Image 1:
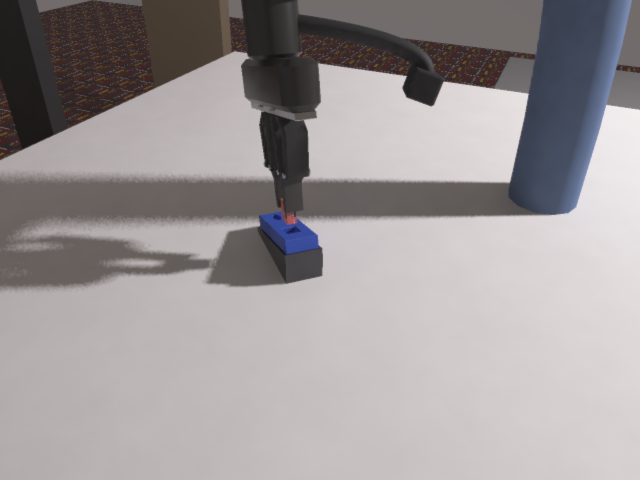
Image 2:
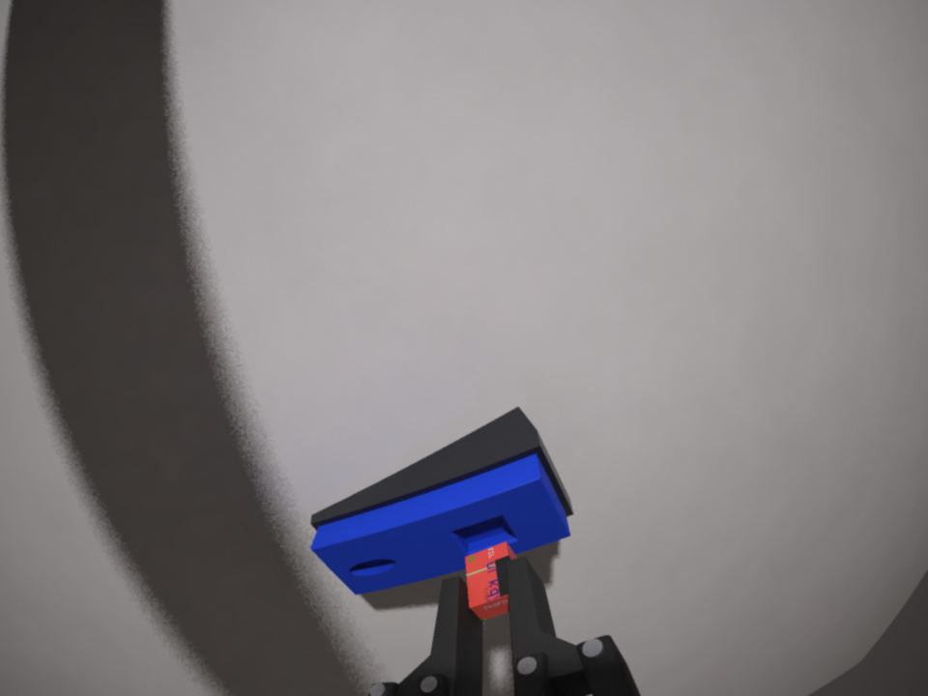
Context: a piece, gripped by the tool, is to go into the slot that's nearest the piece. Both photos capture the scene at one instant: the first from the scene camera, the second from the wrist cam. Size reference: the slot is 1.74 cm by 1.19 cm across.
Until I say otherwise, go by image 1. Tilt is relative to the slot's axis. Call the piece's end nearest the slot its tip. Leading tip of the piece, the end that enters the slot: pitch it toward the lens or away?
Toward the lens
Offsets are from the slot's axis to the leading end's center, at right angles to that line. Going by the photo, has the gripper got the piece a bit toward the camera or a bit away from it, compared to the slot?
A bit toward the camera, 2 mm.
